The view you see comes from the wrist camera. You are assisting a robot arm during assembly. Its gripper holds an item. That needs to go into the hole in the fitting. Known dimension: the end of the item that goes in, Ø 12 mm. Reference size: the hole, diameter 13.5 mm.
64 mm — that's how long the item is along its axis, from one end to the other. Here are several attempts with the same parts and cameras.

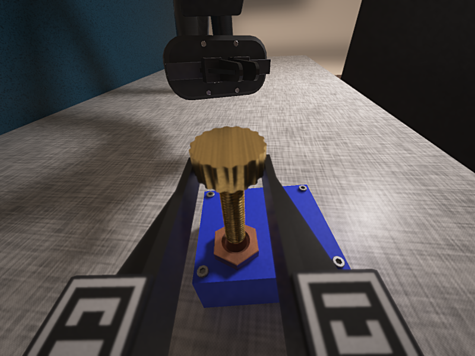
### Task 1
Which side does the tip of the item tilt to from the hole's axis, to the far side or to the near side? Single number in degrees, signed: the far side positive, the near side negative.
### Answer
3

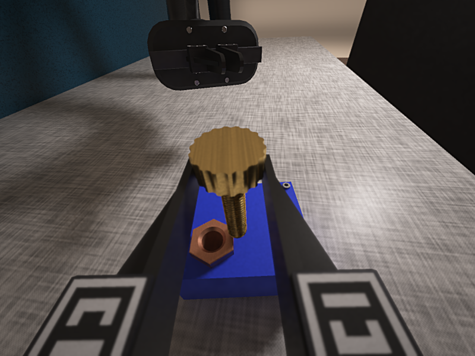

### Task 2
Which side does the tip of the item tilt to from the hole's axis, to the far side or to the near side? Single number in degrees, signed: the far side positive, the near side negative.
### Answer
3

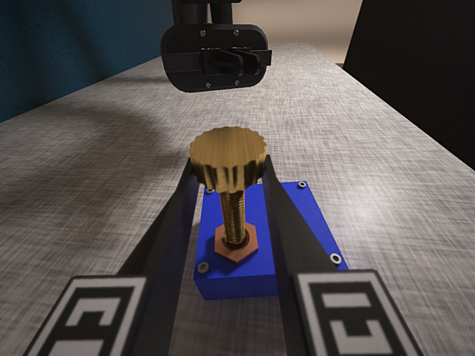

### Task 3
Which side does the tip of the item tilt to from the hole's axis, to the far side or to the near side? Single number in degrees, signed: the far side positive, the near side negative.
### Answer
0
